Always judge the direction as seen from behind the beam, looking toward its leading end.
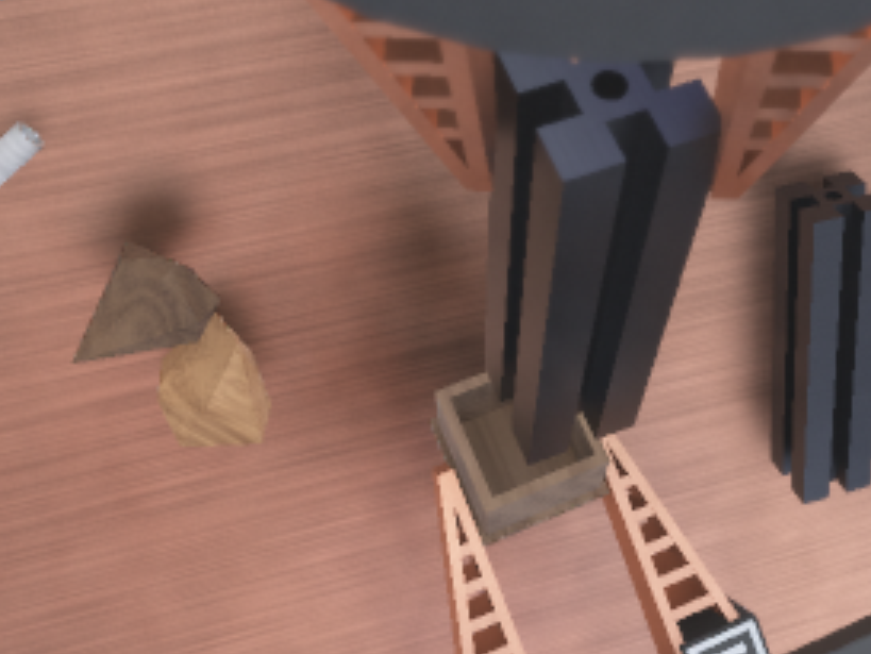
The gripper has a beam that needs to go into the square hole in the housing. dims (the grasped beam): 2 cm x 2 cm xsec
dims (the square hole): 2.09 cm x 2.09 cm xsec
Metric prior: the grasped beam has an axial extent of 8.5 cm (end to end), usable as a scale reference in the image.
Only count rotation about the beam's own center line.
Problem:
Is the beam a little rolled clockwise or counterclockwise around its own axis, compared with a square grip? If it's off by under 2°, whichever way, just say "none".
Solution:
Counterclockwise
